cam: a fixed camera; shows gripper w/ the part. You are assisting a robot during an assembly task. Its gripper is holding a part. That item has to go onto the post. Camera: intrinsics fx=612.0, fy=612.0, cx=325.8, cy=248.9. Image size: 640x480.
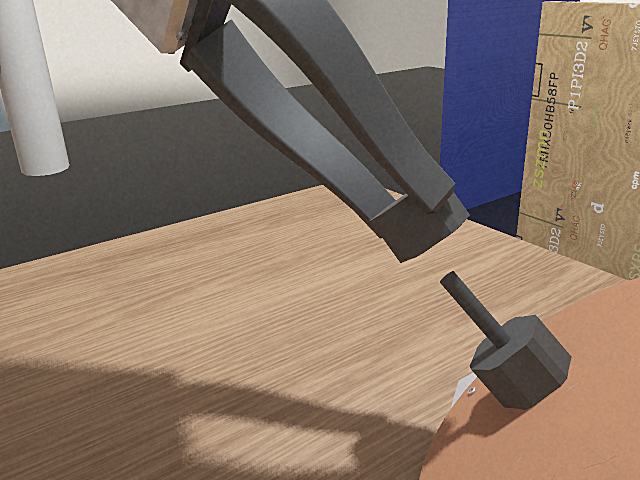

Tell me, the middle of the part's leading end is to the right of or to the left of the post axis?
Right
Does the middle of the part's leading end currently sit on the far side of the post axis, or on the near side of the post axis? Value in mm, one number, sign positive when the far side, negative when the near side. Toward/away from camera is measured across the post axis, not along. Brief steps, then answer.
Leading end at (434, 239), post at (446, 277)
Gap along the axis ≈ 13.1 mm
Pushed straight on, it lands at (455, 263)
Its miss has a component of 4.3 px to the far side
Scale that way ≈ 0.61 px/mm
Offset = 4.3 / 0.61 = 7.0 mm
=> 7.0
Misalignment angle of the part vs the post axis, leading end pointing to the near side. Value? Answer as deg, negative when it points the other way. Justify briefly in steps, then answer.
If it were straight, the part would be seen about 79° from end-on
It's seen about 83° from end-on
Its back end leans 83 - 79 = 4° to the far side, so its leading end points to the near side
=> 4
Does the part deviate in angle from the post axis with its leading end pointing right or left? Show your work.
Leading end at (434, 239)
20 mm back along its center line: (405, 198)
If it were straight, that would be at (402, 201)
The difference has a component of 4.8 px right
At about 2.56 px/mm, that's 4.8 / 2.56 = 1.9 mm
Its back end leans asin(1.9 / 20) = 5° that way, so its leading end points left
=> Left
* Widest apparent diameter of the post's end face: 18 px
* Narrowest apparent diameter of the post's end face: 4 px
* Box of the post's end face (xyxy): [439, 270, 454, 283]
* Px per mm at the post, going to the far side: 0.6
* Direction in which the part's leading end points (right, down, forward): [0.58, 0.81, 0.04]
